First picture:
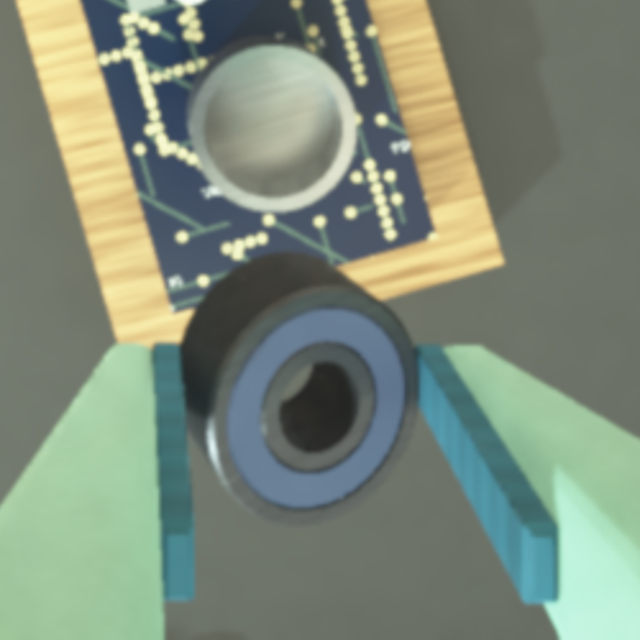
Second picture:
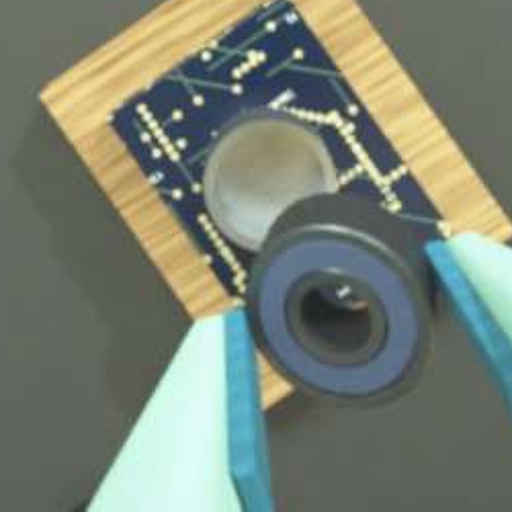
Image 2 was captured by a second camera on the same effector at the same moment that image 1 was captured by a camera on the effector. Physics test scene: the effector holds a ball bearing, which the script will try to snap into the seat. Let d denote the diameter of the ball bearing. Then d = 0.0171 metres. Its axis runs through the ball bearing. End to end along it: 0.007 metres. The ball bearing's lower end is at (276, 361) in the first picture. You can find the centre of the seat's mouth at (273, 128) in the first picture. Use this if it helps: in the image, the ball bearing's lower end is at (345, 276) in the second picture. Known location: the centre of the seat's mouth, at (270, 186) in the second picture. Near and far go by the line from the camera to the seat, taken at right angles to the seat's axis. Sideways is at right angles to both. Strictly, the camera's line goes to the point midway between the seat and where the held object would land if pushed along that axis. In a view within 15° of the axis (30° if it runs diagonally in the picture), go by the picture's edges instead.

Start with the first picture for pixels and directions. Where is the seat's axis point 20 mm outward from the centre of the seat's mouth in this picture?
(300, 178)

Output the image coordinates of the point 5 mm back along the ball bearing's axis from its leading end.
(307, 394)

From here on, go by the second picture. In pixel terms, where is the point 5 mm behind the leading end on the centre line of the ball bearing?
(338, 306)

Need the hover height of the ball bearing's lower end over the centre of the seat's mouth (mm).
46

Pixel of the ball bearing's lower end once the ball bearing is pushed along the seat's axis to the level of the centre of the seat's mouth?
(295, 136)

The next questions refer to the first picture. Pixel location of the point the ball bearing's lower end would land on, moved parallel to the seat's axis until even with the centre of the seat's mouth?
(223, 176)

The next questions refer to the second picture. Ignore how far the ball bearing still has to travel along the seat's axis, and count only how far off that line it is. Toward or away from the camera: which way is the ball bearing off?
Toward the camera

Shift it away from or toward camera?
Away

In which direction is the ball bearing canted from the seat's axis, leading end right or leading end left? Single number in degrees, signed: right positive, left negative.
+18

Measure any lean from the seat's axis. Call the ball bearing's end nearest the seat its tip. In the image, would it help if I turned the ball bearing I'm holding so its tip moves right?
No
